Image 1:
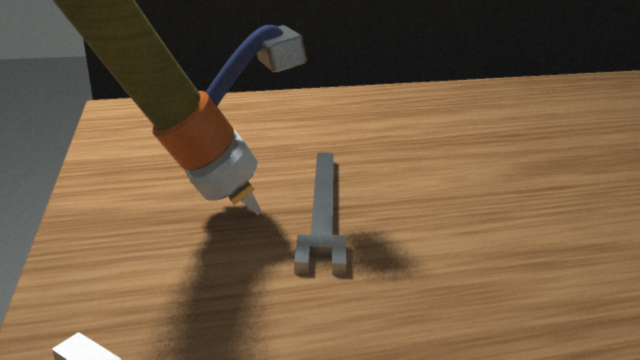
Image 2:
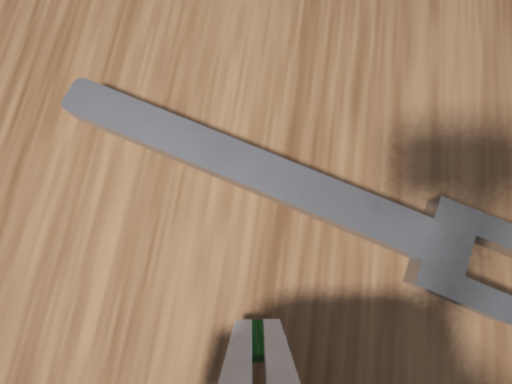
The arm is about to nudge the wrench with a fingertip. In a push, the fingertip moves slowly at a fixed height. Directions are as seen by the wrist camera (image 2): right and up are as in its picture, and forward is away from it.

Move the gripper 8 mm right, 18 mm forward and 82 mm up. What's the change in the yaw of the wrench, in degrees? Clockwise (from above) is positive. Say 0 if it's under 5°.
14

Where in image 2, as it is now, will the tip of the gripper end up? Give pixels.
[273, 133]

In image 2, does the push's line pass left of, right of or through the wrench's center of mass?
Left of it

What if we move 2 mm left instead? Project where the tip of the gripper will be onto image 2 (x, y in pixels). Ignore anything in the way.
[252, 322]
